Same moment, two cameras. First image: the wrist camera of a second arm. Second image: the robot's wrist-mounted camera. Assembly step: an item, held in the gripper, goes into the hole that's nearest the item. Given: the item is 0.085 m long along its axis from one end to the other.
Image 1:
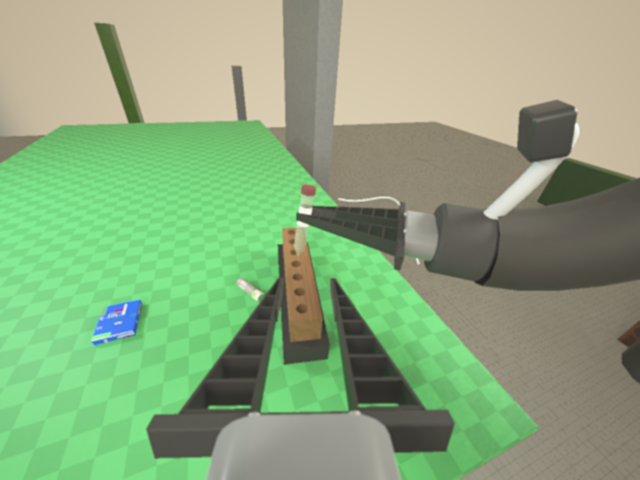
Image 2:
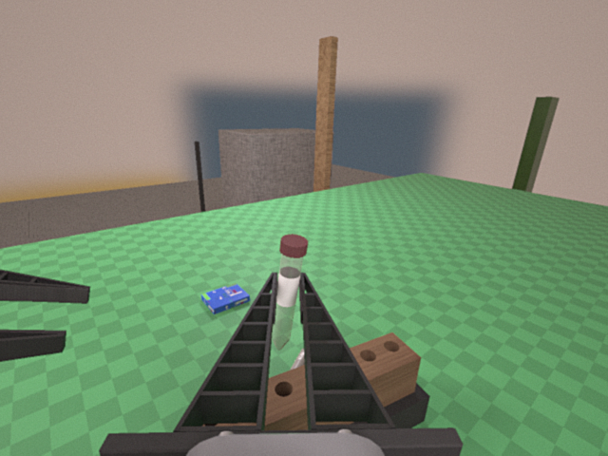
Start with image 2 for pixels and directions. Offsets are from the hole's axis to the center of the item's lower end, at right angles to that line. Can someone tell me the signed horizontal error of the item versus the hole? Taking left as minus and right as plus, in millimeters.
-3.5 mm
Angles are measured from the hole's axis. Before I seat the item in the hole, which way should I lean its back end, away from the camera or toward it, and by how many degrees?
Away from the camera, by 5 degrees.
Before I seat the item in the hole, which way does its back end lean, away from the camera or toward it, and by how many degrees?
Toward the camera, by 5 degrees.
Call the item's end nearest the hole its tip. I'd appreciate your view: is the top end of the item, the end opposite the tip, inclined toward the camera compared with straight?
Yes
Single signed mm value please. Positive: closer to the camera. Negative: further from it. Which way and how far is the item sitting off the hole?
2.0
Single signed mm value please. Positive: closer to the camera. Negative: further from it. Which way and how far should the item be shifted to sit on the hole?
-2.0
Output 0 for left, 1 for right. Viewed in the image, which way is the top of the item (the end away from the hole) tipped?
1
